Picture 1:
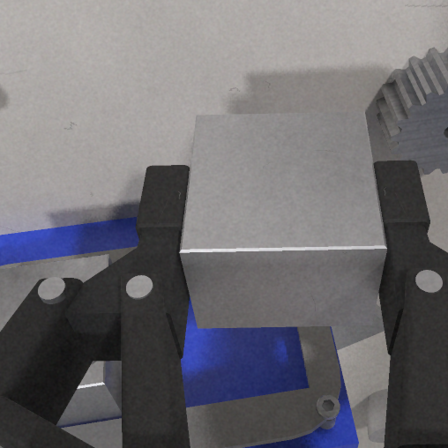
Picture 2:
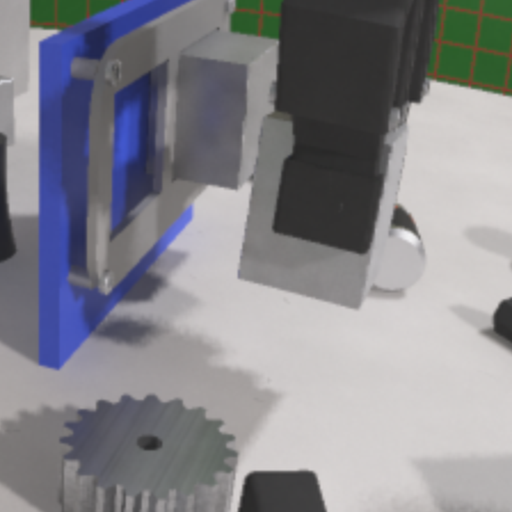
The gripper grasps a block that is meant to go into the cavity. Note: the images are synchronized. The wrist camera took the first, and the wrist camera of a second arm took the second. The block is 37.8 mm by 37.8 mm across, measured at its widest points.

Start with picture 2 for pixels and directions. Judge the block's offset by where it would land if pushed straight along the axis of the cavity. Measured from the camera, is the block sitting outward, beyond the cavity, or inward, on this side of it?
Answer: Inward
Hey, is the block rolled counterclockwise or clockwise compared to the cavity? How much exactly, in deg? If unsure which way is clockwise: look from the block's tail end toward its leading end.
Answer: 8 degrees clockwise
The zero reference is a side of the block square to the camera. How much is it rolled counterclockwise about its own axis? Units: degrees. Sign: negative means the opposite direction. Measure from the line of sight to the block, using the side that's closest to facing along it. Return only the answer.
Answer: 13
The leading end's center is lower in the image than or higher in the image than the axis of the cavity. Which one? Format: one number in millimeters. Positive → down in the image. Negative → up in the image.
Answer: 3
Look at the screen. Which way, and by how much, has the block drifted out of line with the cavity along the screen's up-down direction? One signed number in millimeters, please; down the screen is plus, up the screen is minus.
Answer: +3 mm
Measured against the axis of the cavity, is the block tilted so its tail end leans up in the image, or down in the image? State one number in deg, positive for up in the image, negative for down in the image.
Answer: -1
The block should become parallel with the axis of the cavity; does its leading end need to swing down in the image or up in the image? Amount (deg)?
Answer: 1 degree down
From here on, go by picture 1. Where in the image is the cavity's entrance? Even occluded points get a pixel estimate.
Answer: (228, 332)
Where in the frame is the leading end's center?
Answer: (283, 256)
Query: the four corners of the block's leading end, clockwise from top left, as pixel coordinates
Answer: (209, 198), (355, 195), (371, 326), (197, 329)
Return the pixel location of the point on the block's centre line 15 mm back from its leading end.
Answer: (282, 216)
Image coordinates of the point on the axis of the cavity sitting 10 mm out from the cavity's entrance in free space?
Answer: (225, 315)
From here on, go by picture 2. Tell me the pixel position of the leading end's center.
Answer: (268, 184)
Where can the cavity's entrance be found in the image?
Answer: (140, 147)
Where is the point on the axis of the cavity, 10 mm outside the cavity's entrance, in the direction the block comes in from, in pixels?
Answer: (177, 153)
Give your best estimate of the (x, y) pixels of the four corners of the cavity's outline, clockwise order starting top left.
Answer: (114, 93), (168, 58), (161, 192), (109, 243)
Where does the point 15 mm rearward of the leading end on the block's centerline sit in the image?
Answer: (330, 198)
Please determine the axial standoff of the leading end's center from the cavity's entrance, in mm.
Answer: 38
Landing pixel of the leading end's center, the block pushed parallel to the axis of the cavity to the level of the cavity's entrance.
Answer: (118, 156)
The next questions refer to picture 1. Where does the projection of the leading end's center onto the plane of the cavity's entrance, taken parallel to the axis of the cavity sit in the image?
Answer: (284, 331)
